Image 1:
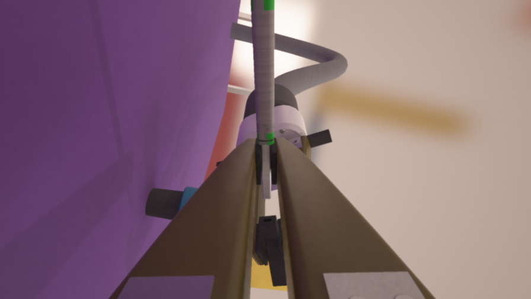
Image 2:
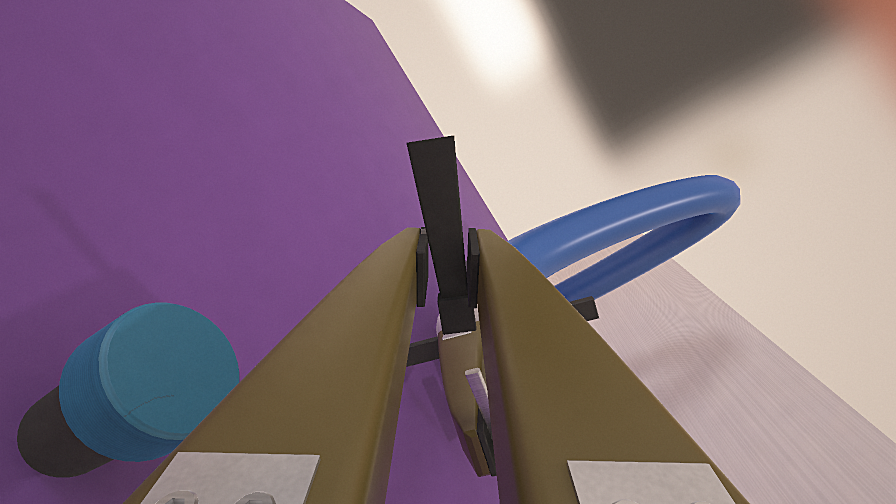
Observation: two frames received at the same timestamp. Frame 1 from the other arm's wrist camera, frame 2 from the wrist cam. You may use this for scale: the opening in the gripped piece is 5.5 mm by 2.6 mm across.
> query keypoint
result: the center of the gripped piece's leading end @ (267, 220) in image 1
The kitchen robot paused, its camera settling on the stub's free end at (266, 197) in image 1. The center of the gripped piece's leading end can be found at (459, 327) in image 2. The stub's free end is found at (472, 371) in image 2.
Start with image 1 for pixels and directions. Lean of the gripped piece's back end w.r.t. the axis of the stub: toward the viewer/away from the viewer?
Toward

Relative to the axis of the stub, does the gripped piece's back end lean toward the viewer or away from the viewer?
Toward

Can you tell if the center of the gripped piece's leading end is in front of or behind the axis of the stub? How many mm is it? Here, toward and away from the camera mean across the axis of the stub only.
6.9 mm in front

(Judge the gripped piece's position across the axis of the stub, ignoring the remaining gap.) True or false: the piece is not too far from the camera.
True

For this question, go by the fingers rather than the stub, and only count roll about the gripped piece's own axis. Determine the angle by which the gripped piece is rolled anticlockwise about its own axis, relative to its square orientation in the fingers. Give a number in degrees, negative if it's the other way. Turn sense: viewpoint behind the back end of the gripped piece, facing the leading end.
-1

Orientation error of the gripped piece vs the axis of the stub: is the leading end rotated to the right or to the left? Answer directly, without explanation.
Left

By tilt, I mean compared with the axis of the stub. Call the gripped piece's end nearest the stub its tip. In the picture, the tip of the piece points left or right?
left

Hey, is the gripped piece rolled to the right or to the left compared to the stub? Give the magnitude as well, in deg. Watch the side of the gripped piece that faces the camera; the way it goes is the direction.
3° left
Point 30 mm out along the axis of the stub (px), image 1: (267, 226)
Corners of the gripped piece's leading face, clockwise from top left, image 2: (443, 324), (475, 320), (476, 331), (442, 335)
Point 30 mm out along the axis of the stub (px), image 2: (442, 297)
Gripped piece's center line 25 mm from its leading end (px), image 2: (448, 254)
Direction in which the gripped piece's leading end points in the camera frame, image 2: [0.15, 0.96, 0.24]
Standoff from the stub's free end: 12.9 mm
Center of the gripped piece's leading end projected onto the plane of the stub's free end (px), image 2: (471, 357)
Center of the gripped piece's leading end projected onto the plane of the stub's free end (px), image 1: (266, 207)

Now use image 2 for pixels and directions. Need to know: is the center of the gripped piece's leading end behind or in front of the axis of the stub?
Behind

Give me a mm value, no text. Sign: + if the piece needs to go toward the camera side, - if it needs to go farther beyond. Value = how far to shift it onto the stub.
6.7
